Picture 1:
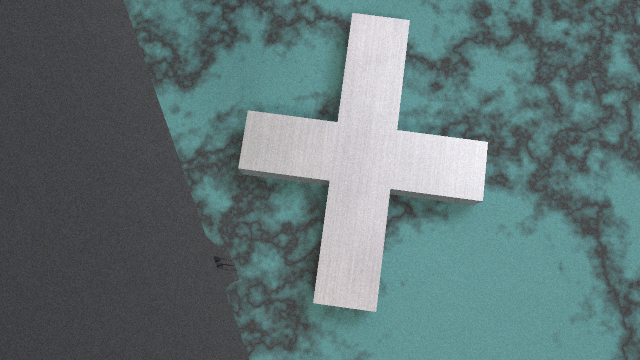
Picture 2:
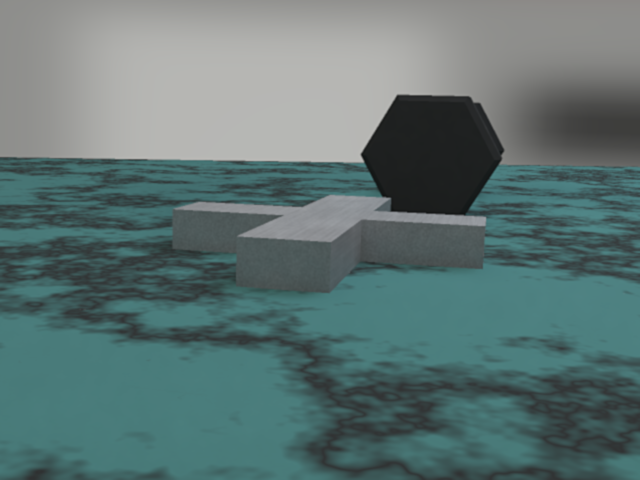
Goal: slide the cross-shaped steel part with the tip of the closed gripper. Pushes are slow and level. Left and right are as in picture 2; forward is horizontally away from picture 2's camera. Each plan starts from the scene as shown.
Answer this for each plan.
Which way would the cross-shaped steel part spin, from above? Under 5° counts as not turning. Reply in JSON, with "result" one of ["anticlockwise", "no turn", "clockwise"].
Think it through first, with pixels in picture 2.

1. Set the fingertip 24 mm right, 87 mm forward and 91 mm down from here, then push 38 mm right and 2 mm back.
Center of mass: [329, 232]
Path: [265, 216] to [359, 219]
Looking along the push, its line passes 37 mm left of the center of mass.
Pushing on the left turns it clockwise.
Answer: {"result": "clockwise"}

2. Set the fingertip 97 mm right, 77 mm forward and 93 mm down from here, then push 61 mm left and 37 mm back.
Center of mass: [329, 232]
Path: [447, 229] to [289, 239]
The line of the push goes through the center of mass.
That leaves almost no lever to turn it.
Answer: {"result": "no turn"}

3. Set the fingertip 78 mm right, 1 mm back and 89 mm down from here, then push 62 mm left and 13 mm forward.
Center of mass: [329, 232]
Path: [426, 250] to [223, 237]
Looking along the push, its line passes 42 mm left of the center of mass.
Pushing on the left turns it clockwise.
Answer: {"result": "clockwise"}
